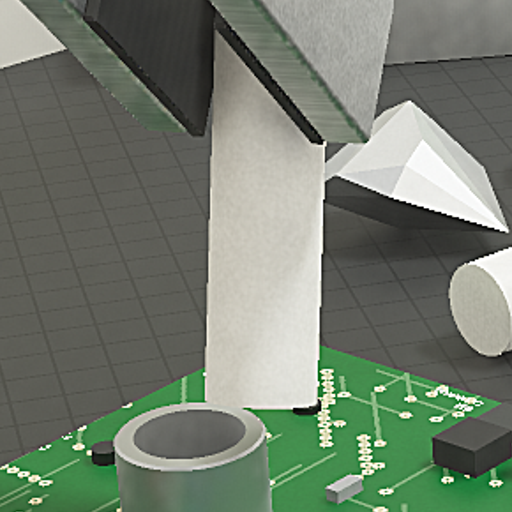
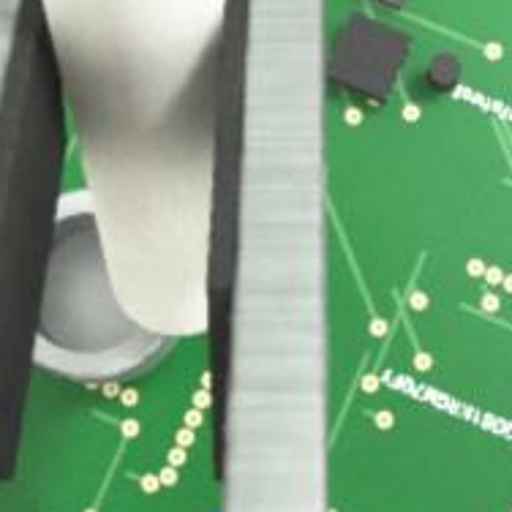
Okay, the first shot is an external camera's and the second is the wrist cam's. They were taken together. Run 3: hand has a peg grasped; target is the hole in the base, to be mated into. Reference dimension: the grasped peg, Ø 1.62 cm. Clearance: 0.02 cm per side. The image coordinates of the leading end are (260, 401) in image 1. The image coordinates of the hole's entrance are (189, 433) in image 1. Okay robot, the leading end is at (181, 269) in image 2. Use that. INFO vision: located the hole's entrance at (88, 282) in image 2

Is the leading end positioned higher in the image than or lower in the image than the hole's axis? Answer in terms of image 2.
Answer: Higher

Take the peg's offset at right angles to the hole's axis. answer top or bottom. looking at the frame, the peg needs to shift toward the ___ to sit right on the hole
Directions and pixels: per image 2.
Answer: bottom

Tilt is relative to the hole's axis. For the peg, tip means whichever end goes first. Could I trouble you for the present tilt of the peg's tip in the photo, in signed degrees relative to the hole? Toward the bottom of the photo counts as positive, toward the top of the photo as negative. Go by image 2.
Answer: +19°

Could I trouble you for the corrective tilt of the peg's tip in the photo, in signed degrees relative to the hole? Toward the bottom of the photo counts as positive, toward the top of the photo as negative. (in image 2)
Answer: -19°
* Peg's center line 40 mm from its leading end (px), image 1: (269, 122)
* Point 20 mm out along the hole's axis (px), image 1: (177, 308)
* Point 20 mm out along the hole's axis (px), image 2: (67, 263)
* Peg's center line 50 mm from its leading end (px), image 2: (143, 45)
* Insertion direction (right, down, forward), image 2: [0.01, 0.27, 0.96]
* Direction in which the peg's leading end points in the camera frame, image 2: [0.02, 0.57, 0.82]
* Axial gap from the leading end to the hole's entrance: 6.0 mm
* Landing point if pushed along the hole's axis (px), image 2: (184, 274)
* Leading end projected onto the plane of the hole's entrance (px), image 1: (263, 438)

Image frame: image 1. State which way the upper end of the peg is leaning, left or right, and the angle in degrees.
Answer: Right, 7 degrees
